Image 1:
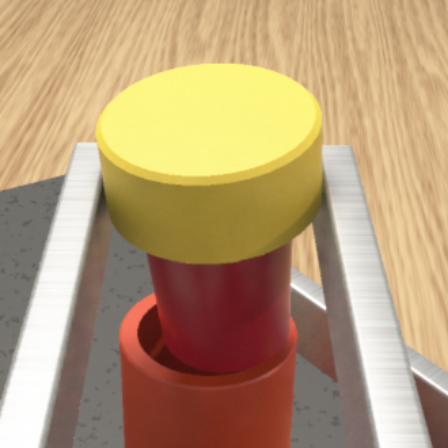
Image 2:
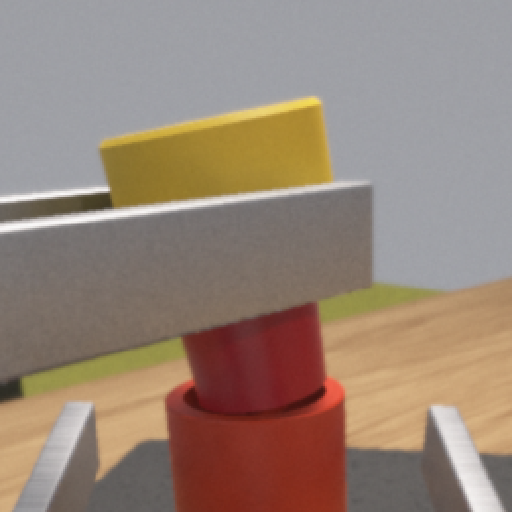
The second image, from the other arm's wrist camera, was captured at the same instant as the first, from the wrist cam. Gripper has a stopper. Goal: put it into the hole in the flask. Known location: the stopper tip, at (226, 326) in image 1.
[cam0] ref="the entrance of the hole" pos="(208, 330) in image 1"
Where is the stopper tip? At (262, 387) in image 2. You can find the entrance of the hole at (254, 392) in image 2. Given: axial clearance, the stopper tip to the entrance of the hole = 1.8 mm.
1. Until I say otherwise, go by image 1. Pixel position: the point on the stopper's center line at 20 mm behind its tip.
(219, 243)
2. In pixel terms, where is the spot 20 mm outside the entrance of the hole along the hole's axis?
(209, 240)
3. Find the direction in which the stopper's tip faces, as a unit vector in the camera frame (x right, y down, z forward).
[0.06, 0.81, 0.59]
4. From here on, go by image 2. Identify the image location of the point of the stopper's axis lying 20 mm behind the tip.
(241, 280)
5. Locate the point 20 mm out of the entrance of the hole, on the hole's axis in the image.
(248, 285)
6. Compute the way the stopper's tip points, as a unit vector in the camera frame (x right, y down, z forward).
[0.18, 0.90, 0.39]
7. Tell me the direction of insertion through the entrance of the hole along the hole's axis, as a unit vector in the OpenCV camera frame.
[0.04, 0.93, 0.37]
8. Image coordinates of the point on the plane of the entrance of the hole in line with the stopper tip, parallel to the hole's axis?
(263, 396)
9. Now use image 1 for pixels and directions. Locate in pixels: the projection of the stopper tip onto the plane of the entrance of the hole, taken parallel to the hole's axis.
(226, 334)
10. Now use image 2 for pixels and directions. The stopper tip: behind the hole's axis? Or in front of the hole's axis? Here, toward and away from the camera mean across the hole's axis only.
In front
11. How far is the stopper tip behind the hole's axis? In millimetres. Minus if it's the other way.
-3
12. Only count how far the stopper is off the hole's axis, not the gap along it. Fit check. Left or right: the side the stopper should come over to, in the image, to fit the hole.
Left
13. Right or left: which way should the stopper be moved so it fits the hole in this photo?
left
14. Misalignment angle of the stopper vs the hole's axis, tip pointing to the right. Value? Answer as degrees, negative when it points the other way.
7.9
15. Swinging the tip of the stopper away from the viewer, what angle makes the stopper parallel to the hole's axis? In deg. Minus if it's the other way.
-1.3
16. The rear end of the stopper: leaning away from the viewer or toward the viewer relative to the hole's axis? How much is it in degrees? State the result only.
1.3° toward
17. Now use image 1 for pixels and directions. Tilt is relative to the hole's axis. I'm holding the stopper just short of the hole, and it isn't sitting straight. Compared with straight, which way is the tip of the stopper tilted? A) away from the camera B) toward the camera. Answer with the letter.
A
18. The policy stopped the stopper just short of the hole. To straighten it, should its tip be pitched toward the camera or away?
Its tip should be pitched toward the camera.
